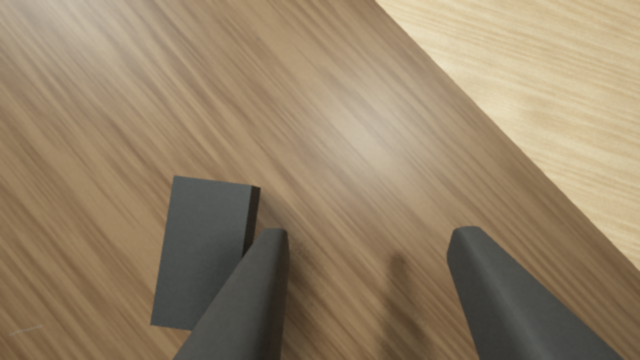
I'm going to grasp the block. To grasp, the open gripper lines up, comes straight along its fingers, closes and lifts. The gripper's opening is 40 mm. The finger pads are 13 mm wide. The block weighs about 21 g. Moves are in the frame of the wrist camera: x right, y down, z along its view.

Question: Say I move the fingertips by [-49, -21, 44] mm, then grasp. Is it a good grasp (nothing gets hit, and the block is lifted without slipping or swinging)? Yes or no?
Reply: Yes

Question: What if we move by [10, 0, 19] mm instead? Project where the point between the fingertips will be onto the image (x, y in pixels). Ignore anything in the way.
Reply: [393, 232]

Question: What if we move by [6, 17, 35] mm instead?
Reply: [372, 272]

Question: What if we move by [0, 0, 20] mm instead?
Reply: [359, 231]

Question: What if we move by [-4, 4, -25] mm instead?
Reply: [368, 291]

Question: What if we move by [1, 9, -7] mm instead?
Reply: [377, 286]

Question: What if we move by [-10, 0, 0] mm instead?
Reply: [328, 243]

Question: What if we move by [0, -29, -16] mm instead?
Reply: [379, 115]

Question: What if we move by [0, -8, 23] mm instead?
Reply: [358, 203]
